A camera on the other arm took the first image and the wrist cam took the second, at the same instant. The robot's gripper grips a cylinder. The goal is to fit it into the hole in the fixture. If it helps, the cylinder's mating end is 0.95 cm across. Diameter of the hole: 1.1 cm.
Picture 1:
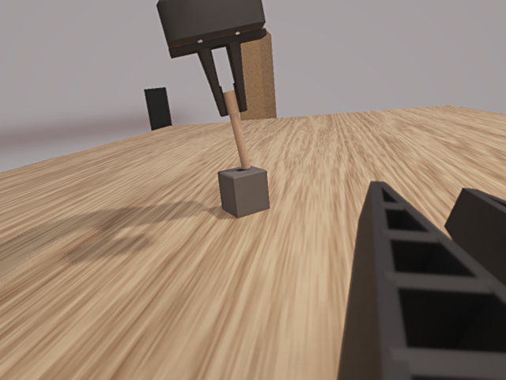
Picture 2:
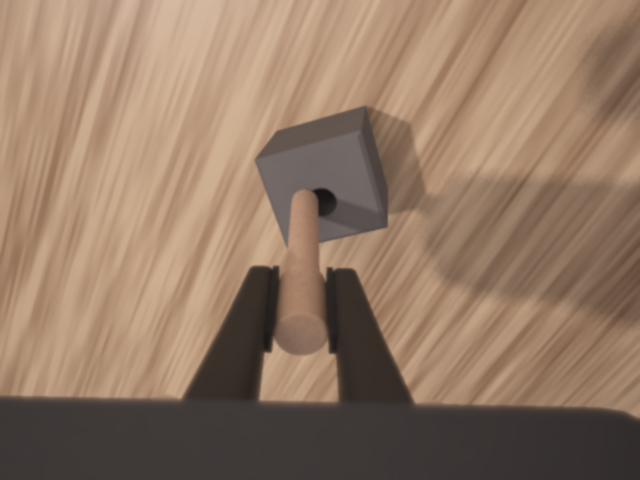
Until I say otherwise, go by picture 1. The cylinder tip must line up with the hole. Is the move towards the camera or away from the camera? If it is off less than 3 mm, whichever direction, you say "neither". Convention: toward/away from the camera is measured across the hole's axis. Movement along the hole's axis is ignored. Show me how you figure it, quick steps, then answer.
Picture 1: tip at [246, 167], hole at [240, 169]
Picture 2: tip at [304, 201], hole at [321, 202]
Let g be the gap along the axis, d the offset away from picture 1's camera, and s the offset to the right in picture 1
s ≈ 6.1 mm
In picture 1 it looks 1.7 mm out along the axis: 0.97 g + 0.24 d = 1.7
In picture 2 it looks 1.5 mm out along the axis: 0.38 g + 0.92 d + 0.07 s = 1.5
Solving: g = 1.6 mm, d = 0.5 mm
So: neither
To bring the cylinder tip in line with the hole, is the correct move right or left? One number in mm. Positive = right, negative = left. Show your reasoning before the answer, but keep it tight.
Tip at [246, 167], hole at [240, 169]
Gap along the axis ≈ 1.6 mm
Pushed straight in, it lands at [246, 169]
Its miss has a component of 5.6 px right
Scale that way ≈ 0.92 px/mm
Offset = 5.6 / 0.92 = 6.1 mm
So: -6.1
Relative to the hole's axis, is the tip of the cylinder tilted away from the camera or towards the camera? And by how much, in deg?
Away, 1°
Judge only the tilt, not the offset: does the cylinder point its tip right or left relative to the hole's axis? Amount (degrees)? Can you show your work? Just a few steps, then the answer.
Tip at [246, 167]
50 mm back along its center line: [235, 121]
If it were straight, that would be at [241, 120]
The difference has a component of 6.2 px left
At about 0.97 px/mm, that's 6.2 / 0.97 = 6.4 mm
Its tail end leans asin(6.4 / 50) = 7° that way, so its tip points right
So: Right, 7°
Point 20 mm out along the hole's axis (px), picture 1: [239, 151]
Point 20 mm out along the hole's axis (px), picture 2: [315, 224]
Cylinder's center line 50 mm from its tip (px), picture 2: [302, 268]
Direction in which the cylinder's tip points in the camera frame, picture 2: [-0.02, -0.44, 0.90]
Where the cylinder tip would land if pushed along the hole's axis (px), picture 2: [305, 200]
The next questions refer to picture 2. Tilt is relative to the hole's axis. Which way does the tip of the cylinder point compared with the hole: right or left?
Left
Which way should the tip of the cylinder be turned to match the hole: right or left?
Right
